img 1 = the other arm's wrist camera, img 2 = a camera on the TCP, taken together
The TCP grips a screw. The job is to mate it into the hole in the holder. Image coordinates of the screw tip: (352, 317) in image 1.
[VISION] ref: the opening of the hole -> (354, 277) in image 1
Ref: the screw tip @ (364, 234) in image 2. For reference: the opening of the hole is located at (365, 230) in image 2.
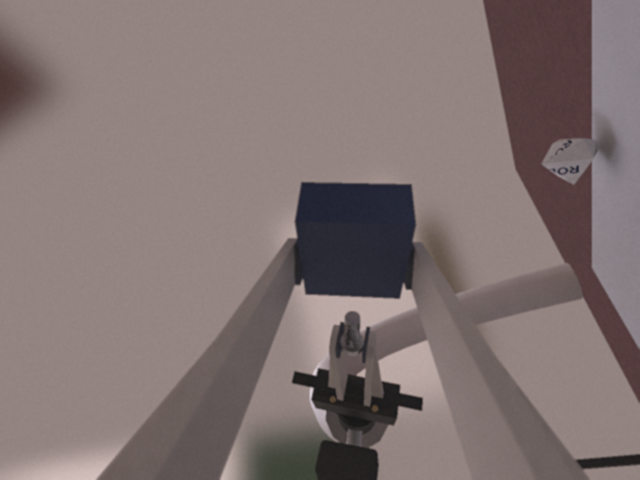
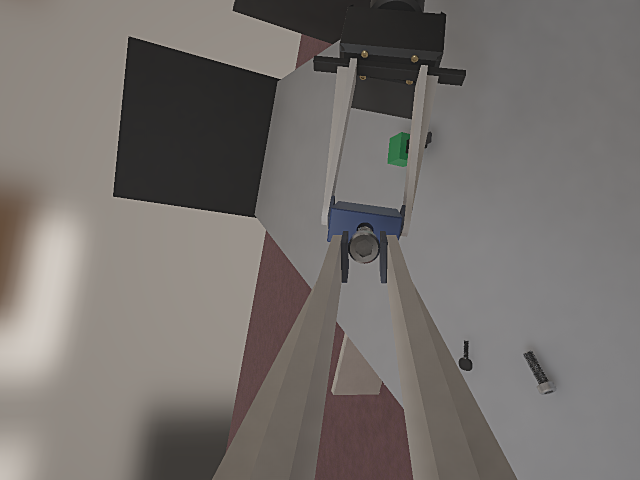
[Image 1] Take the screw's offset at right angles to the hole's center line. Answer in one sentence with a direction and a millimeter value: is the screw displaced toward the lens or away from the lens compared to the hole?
It is displaced 3.0 mm toward the lens.
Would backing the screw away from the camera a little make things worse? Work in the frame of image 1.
No
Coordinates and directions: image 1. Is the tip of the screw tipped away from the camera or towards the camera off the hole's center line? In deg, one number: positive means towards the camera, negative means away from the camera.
0
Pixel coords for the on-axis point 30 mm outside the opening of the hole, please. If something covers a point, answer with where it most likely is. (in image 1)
(353, 312)
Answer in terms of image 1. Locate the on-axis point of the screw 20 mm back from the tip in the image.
(352, 336)
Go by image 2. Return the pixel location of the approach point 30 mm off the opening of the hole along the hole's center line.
(363, 241)
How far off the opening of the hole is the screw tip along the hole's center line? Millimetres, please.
29.5 mm
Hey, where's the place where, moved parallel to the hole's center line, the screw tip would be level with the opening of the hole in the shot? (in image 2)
(365, 225)
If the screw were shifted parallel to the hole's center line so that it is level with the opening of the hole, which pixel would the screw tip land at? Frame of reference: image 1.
(353, 283)
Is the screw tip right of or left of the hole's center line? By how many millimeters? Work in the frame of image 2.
0.2 mm right
